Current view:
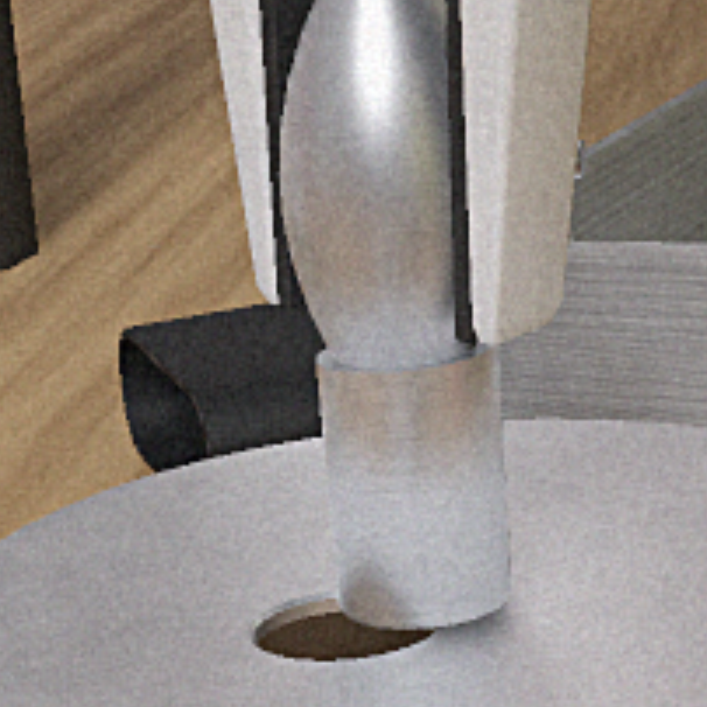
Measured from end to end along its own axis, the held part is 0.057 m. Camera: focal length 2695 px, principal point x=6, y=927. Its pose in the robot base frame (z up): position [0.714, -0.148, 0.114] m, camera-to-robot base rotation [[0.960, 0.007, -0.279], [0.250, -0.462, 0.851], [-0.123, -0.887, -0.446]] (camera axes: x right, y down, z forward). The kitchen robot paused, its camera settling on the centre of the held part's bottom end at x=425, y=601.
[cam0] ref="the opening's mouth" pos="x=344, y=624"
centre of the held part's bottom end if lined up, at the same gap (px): x=344, y=619
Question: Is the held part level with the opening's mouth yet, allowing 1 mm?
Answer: yes
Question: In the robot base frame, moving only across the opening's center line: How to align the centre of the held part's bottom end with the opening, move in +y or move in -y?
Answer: -y
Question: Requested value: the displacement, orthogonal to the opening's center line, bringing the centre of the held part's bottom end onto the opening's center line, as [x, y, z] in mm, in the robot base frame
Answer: [-7.1, -4.3, 0.0]
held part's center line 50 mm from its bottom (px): x=383, y=60
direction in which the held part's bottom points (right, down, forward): [0.14, 0.90, 0.41]
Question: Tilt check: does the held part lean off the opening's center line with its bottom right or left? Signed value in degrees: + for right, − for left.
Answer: 1
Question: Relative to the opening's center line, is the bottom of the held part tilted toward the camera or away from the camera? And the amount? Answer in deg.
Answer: toward, 2 degrees
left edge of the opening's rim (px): x=253, y=631
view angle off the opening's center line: 69 degrees
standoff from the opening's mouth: 0 mm
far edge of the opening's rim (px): x=343, y=592
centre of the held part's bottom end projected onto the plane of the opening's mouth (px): x=425, y=605
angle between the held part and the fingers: 4 degrees
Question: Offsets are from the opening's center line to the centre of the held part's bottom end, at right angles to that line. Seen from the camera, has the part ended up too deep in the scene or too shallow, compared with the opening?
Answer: Too deep
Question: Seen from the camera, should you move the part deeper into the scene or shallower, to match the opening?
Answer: Shallower
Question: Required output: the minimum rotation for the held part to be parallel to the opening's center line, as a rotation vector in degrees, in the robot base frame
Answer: [2, 1, 0]
